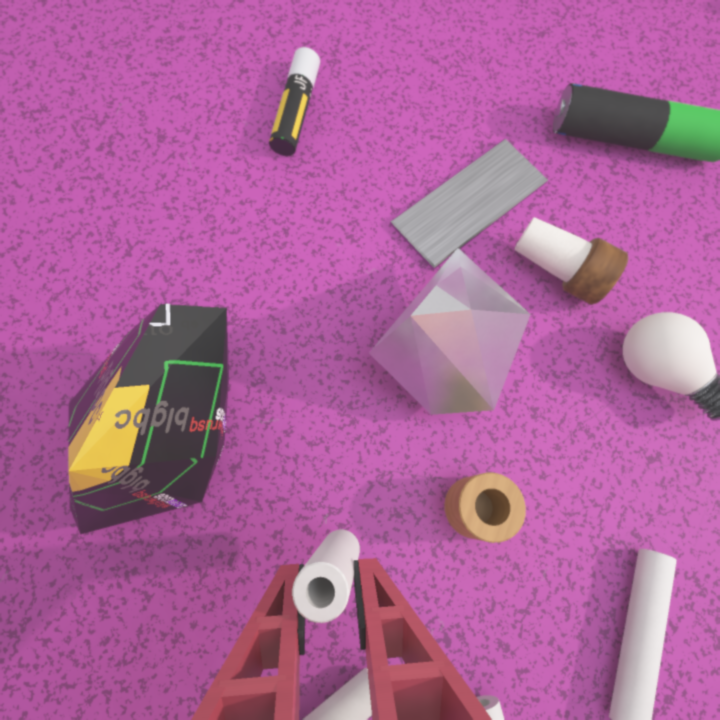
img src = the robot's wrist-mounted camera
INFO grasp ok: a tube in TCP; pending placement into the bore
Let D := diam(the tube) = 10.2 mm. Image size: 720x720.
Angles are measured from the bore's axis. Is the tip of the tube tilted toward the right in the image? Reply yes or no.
yes
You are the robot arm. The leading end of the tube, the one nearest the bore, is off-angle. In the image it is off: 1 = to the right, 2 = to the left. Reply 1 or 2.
1
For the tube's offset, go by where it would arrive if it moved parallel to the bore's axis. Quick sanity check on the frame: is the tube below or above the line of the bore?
Below
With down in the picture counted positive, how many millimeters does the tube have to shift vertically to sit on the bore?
-11 mm
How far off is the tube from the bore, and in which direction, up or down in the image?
11 mm down
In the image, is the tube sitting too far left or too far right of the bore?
Left
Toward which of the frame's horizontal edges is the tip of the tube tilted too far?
Toward the top edge
